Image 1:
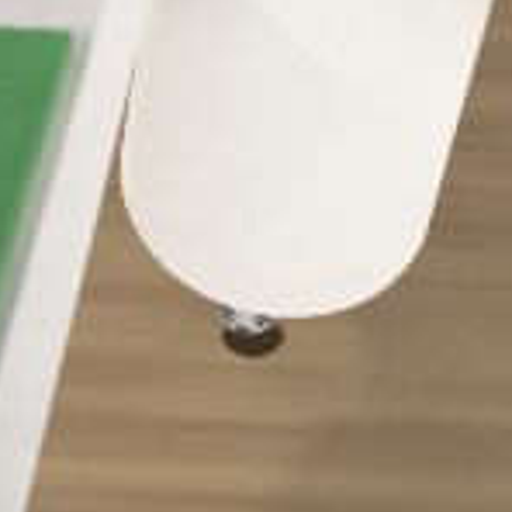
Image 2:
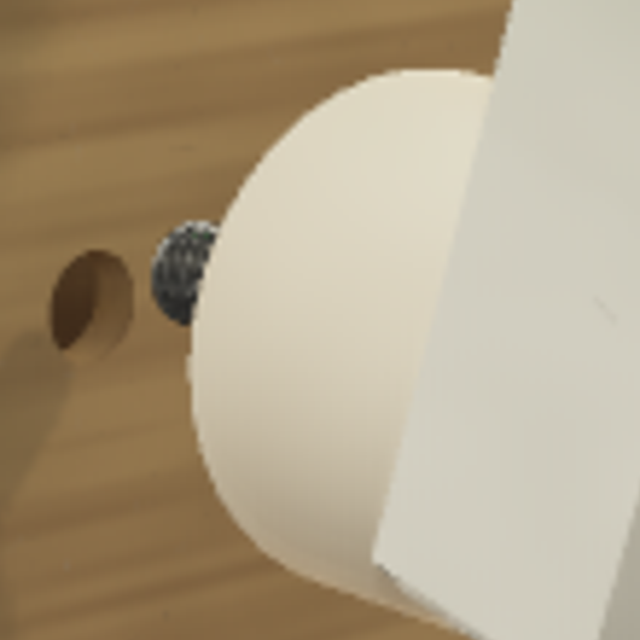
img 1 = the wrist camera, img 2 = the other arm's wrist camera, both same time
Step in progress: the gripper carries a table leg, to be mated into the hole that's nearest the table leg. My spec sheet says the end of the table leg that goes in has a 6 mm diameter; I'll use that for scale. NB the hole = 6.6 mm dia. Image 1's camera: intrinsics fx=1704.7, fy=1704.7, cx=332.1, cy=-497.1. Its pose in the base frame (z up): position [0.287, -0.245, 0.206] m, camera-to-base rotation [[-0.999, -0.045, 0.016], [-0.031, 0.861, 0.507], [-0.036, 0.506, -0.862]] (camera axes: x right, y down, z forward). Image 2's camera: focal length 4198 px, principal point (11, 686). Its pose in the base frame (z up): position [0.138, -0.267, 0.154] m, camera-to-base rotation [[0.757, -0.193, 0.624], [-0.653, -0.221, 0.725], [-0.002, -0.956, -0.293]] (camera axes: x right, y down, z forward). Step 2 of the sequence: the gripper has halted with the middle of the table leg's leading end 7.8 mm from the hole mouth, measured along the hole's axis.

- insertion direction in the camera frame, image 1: [-0.03, 0.86, 0.51]
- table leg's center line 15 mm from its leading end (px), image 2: (357, 319)
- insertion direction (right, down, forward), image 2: [-0.65, -0.22, 0.72]
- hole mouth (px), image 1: (253, 326)
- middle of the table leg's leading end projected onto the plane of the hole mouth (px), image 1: (247, 356)
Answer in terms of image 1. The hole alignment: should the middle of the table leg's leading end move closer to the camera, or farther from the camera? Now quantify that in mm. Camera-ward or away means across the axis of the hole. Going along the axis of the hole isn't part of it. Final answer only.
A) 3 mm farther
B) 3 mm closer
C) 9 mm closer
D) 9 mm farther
A
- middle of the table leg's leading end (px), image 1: (247, 305)
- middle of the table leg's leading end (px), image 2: (191, 271)
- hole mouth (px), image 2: (92, 307)
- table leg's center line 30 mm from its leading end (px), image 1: (296, 86)
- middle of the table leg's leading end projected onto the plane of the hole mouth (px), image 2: (97, 251)
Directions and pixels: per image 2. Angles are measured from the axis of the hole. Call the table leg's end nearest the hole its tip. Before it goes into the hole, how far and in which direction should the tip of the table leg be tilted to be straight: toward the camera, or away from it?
7° toward the camera
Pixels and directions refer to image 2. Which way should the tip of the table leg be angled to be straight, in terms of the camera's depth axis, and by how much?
Toward the camera, 7°
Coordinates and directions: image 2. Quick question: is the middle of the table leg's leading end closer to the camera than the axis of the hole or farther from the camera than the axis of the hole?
closer
